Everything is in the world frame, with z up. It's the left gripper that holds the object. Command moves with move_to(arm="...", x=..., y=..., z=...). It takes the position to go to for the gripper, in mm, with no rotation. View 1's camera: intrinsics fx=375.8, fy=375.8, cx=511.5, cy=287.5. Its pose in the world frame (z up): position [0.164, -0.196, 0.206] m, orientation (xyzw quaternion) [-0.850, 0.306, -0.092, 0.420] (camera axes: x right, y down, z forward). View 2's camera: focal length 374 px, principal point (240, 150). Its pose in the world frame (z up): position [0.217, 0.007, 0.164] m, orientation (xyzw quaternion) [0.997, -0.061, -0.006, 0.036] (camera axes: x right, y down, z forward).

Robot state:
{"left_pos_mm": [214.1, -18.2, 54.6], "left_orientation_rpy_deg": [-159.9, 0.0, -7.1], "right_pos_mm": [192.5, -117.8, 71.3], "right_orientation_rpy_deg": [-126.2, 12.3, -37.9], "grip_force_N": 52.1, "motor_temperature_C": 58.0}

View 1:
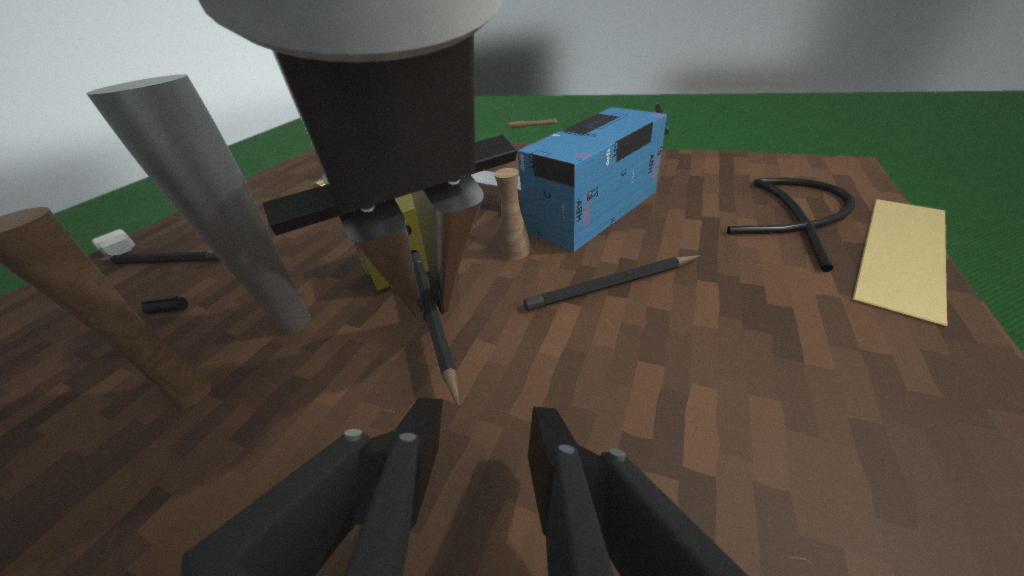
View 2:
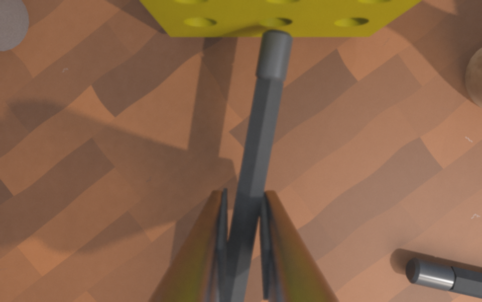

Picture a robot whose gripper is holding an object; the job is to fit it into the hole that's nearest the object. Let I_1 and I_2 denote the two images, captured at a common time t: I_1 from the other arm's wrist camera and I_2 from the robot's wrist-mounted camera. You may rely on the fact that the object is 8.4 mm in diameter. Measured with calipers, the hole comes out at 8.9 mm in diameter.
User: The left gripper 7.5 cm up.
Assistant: move_to(arm="left", x=214.1, y=-18.2, z=129.6)

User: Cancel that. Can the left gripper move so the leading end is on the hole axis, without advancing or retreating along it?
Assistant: move_to(arm="left", x=213.4, y=-18.1, z=54.4)

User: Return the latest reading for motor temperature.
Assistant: 58.0 C
